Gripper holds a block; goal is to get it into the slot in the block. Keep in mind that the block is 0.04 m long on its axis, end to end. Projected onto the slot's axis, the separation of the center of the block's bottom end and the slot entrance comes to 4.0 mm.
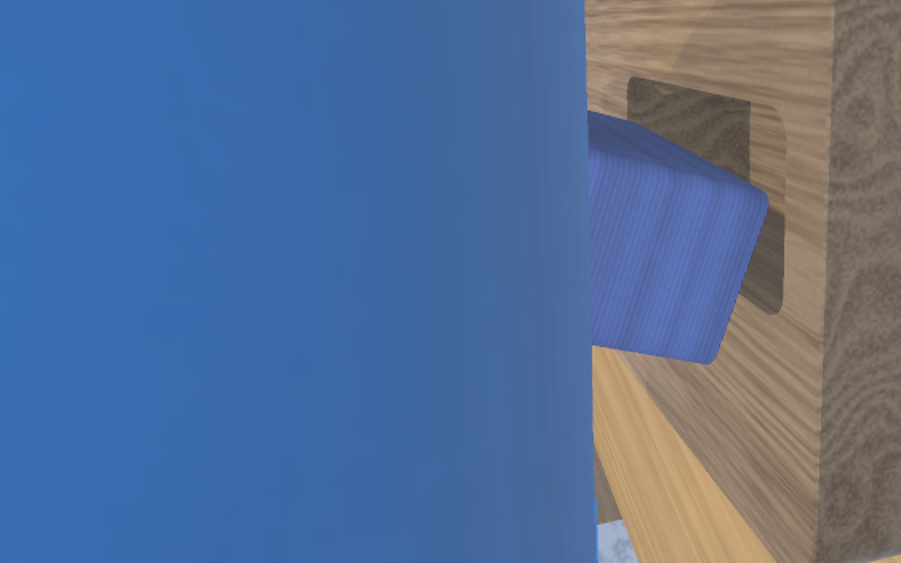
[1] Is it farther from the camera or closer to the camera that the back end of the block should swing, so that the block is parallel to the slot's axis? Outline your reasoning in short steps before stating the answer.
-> If it were straight, the block would be seen about 68° from end-on
It's seen about 64° from end-on
Its back end leans 68 - 64 = 4° closer to the camera, so its leading end points farther from the camera
Final answer: farther
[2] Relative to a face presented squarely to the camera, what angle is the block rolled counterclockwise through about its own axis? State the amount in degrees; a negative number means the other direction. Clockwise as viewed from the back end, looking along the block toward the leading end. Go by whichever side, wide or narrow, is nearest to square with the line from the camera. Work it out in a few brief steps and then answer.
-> Across its leading end, its midline runs from [643, 291] to [689, 150]
Square to the camera, that would run from [649, 296] to [682, 148]
So it's rolled about 13° clockwise
Final answer: -13
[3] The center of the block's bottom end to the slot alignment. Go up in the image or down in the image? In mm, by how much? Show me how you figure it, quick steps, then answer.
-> Leading end at [666, 222], slot at [689, 174]
Gap along the axis ≈ 4.0 mm
Pushed straight in, it lands at [692, 219]
Its miss has a component of 44.3 px down in the image
Scale that way ≈ 6.95 px/mm
Offset = 44.3 / 6.95 = 6.4 mm
Final answer: up, 6.4 mm
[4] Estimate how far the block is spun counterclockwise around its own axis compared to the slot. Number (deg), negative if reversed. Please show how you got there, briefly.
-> Across its leading end, its midline runs from [643, 291] to [689, 150]
Matched to the slot, that would run from [644, 293] to [688, 149]
So it's rolled about 3° clockwise
Final answer: -3
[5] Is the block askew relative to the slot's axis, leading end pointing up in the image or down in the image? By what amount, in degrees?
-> down, 18 deg
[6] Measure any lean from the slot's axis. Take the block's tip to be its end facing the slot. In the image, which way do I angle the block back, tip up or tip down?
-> Tip up
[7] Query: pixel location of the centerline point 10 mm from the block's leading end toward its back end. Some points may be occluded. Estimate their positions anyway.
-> [602, 208]
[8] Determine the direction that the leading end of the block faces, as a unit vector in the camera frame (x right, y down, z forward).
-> [0.94, 0.22, 0.27]
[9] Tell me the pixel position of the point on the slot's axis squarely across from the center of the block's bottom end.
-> [662, 177]
